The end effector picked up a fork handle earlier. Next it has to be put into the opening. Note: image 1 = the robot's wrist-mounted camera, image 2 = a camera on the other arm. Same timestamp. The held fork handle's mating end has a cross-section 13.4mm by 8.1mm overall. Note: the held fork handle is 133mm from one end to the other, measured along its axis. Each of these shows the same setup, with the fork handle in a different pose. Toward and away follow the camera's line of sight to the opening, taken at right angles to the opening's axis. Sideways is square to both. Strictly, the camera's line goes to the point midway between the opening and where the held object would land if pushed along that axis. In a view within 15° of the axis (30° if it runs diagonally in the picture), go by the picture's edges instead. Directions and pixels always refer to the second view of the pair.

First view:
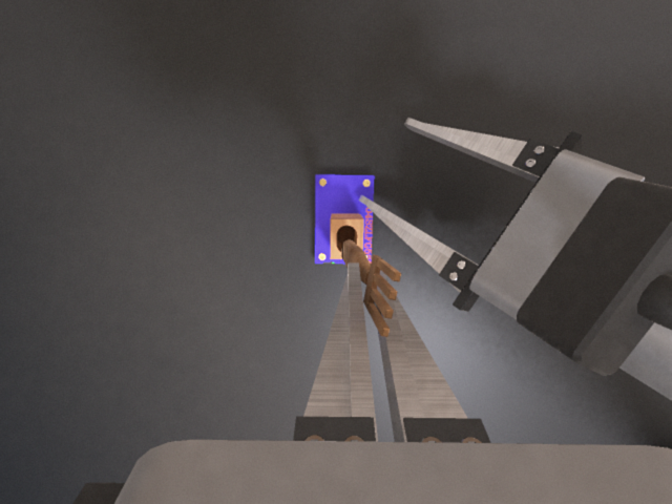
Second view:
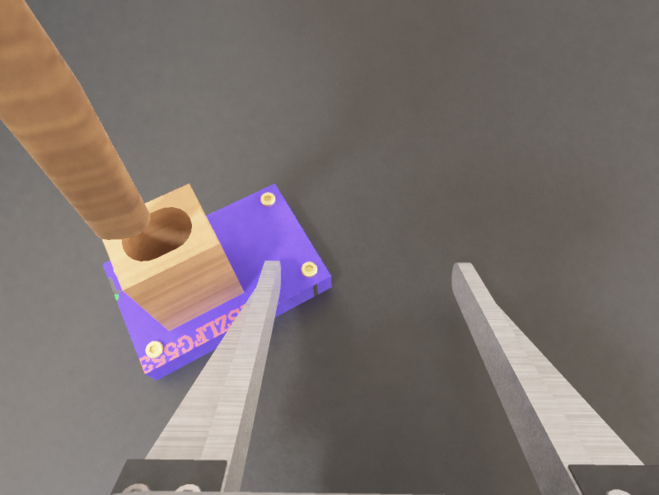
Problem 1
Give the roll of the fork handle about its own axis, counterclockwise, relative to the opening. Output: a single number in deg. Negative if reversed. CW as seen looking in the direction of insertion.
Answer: -10

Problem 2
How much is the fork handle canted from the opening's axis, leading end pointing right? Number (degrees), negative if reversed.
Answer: -3

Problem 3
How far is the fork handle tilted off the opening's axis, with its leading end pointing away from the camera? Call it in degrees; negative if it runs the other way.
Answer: 4

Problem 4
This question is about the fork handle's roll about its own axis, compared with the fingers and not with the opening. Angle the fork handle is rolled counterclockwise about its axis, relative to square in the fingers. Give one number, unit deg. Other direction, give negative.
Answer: -10

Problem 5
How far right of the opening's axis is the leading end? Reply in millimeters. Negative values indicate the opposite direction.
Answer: -5.2

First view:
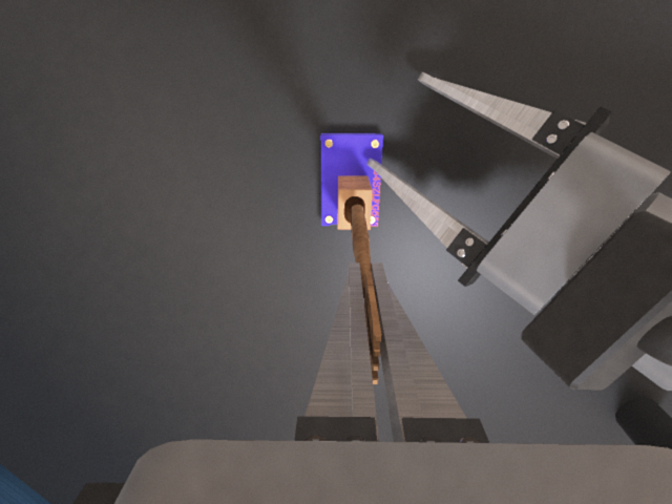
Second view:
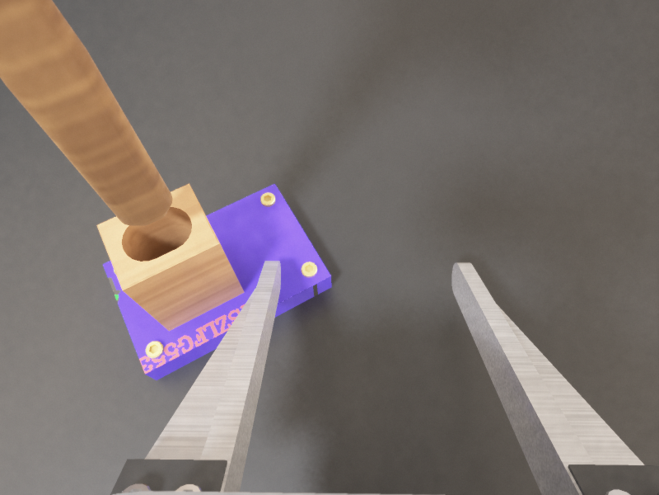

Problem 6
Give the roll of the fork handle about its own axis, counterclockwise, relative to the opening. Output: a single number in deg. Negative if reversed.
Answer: 0

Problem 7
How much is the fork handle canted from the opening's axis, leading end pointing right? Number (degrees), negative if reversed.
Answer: 0

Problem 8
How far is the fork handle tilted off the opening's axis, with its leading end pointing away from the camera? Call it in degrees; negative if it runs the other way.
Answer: 0

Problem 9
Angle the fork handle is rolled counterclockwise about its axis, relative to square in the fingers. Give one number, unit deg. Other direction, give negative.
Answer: 0

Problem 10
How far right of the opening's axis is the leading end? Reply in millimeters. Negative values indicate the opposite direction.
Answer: 1.6

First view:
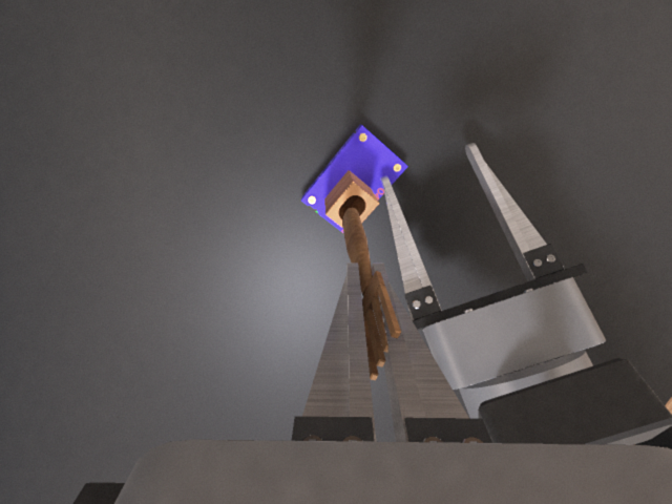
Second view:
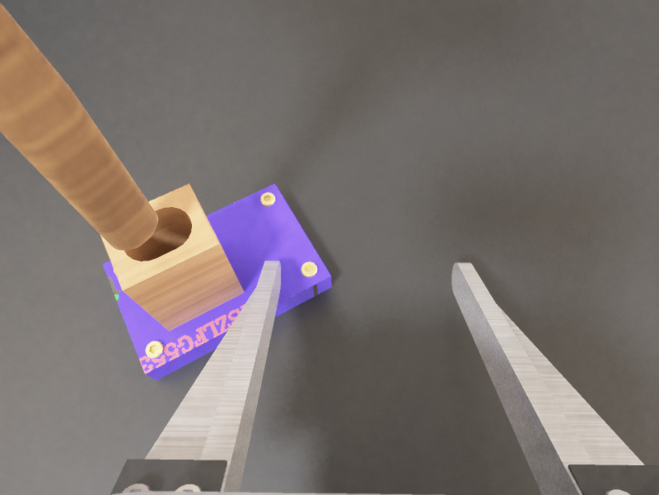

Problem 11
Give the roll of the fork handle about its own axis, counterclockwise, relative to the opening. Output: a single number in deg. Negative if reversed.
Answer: 19

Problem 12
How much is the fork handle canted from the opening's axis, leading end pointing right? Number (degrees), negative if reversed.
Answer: 0

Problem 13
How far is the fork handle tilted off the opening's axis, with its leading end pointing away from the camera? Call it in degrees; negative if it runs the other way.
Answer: 0

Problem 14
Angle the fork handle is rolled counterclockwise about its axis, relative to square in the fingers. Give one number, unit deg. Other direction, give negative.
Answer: -21

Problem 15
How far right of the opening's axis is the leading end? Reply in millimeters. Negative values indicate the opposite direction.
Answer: -3.9

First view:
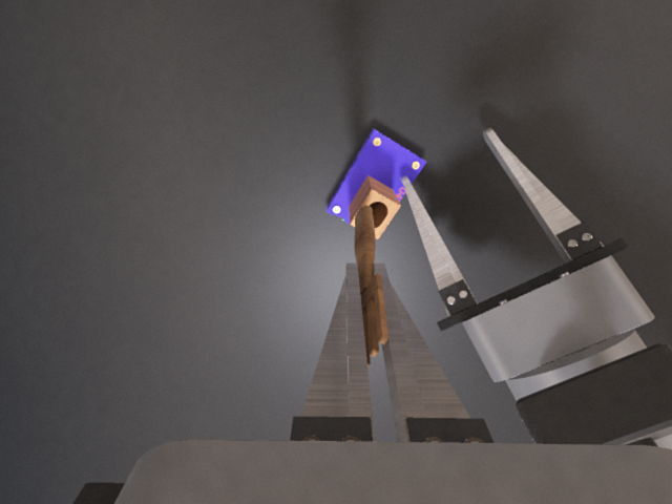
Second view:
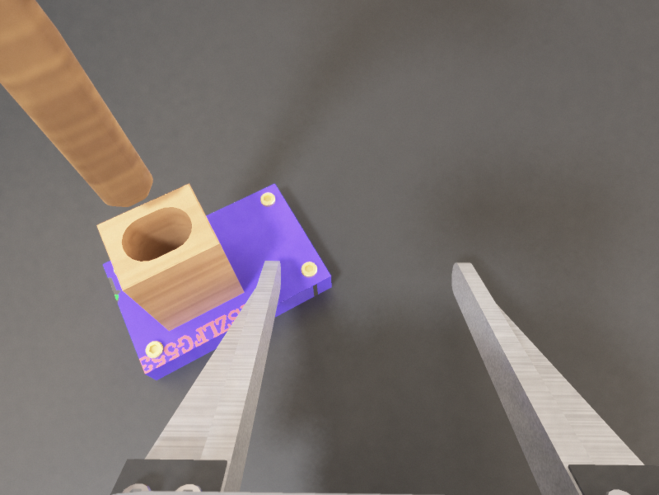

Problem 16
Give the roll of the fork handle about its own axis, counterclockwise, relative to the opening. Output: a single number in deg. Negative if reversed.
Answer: 3

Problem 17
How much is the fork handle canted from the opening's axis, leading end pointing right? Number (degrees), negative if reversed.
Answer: 1

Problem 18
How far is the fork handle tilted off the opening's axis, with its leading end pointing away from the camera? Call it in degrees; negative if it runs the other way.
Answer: -3

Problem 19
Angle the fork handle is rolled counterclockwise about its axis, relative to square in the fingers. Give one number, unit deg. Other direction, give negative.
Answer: -26
